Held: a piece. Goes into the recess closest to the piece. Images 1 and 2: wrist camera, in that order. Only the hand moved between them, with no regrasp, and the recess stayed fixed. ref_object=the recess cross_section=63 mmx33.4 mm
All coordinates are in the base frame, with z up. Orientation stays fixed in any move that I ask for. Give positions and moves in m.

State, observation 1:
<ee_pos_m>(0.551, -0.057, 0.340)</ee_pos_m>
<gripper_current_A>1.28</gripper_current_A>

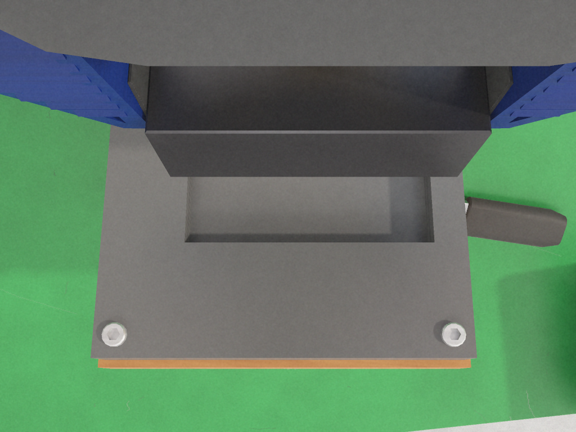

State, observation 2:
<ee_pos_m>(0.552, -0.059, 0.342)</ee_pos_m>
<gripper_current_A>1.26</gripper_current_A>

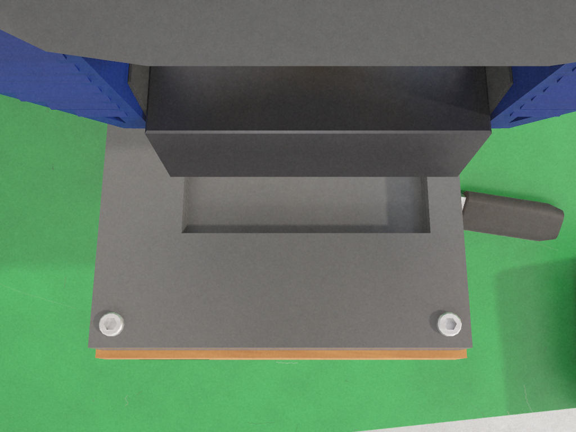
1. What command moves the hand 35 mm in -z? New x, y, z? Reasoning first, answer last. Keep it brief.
Now at (0.552, -0.059, 0.342)
Move by (0.000, 0.000, -0.035)
x: 0.552 + 0.000 = 0.552
y: -0.059 + 0.000 = -0.059
z: 0.342 - 0.035 = 0.307
Final answer: (0.552, -0.059, 0.307)
